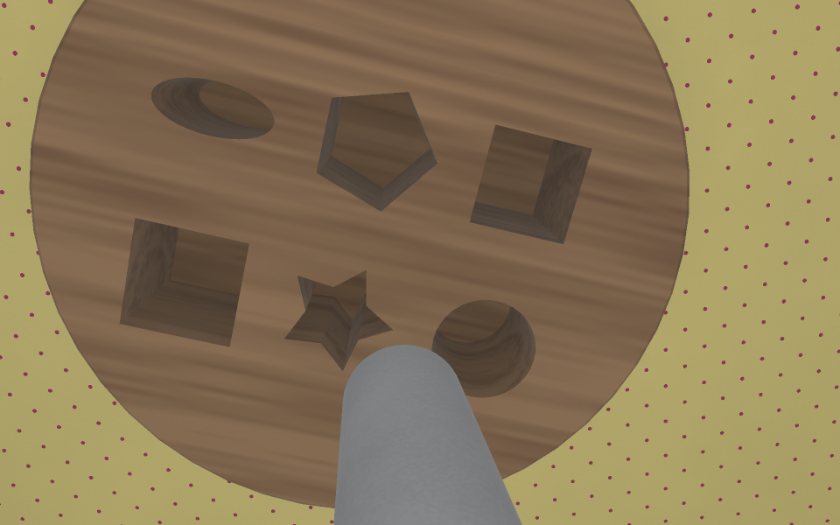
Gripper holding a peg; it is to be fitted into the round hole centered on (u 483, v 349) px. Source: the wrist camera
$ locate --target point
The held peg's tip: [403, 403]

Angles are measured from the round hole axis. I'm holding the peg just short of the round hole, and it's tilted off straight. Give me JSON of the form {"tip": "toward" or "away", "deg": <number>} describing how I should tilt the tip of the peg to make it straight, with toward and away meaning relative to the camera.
{"tip": "toward", "deg": 5.0}

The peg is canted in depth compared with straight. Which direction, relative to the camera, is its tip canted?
Away from the camera

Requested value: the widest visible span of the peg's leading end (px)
120 px

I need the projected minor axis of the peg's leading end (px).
114 px

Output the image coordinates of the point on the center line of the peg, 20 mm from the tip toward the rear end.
[409, 439]

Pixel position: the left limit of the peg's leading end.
[343, 414]

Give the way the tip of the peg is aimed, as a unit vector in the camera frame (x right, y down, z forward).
[-0.09, -0.15, 0.98]

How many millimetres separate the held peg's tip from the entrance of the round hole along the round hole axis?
26.1 mm

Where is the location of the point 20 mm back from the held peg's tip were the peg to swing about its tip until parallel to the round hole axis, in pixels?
[404, 448]

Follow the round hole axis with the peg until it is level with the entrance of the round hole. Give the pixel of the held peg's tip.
[402, 358]
